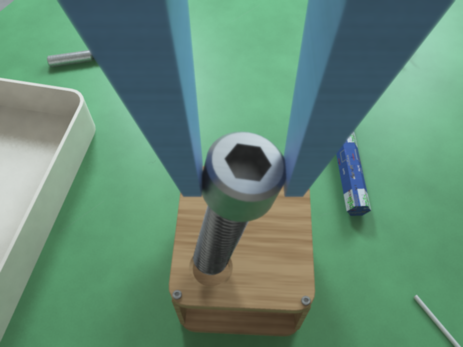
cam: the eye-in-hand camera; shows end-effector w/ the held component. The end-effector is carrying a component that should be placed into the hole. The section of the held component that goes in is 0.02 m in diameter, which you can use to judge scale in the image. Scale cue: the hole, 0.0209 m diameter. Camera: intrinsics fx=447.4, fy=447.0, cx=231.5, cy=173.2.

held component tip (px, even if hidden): [210, 258]
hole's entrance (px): [210, 267]
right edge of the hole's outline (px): [229, 265]
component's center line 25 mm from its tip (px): [217, 241]
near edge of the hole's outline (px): [212, 285]
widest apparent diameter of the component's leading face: 33 px
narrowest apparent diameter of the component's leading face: 30 px
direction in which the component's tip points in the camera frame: [-0.18, 0.52, 0.84]
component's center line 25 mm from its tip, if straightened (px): [208, 240]
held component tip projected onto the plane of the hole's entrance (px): [211, 264]

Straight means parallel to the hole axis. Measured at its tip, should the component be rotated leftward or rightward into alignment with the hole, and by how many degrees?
Rightward, 10°

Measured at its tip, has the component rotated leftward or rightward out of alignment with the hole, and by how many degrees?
Leftward, 10°

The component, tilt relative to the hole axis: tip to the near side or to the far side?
far side

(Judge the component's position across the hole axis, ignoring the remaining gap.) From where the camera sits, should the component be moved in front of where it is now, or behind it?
in front
